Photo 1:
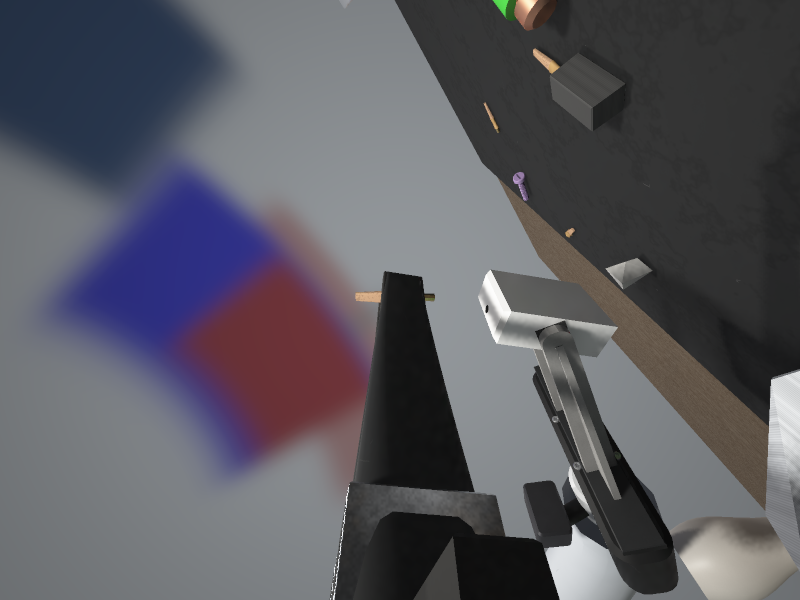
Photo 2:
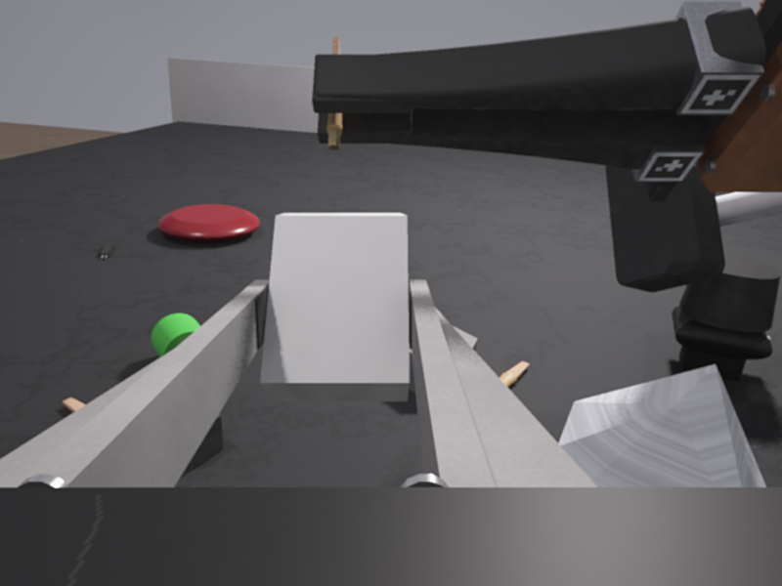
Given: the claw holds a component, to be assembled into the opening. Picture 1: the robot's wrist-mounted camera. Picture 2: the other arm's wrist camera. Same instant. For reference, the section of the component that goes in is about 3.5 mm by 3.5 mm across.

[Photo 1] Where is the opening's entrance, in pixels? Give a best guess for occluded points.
(486, 309)

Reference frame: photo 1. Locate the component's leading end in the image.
(434, 297)

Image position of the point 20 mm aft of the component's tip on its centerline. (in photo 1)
(393, 297)

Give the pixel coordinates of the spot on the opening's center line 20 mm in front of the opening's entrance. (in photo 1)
(447, 303)

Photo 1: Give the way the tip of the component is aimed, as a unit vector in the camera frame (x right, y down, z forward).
[1.00, 0.01, 0.00]

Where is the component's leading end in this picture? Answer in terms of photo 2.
(334, 147)

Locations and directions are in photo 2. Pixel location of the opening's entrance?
(342, 219)

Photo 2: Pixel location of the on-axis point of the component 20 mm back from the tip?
(335, 91)

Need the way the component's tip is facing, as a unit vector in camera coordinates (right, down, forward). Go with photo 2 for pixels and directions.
[0.01, 0.96, -0.26]

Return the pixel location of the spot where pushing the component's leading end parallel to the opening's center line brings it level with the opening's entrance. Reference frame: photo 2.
(330, 219)

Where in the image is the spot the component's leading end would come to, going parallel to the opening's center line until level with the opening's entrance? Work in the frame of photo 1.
(485, 305)

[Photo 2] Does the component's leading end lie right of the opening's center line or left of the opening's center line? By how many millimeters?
3.4 mm left

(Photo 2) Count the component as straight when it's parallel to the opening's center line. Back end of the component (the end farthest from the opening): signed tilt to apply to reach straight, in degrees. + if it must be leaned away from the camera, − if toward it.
9°

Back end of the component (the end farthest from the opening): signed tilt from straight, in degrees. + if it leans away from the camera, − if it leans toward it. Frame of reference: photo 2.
-9°

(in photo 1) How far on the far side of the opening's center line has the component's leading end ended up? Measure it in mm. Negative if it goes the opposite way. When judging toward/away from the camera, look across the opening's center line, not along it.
2.9

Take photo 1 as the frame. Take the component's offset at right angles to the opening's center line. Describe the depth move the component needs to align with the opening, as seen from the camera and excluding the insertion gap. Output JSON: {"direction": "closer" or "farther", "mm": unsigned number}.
{"direction": "closer", "mm": 2.9}

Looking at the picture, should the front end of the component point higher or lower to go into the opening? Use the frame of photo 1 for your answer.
lower

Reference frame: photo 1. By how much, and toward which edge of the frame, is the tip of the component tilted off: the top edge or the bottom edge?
8° toward the top edge
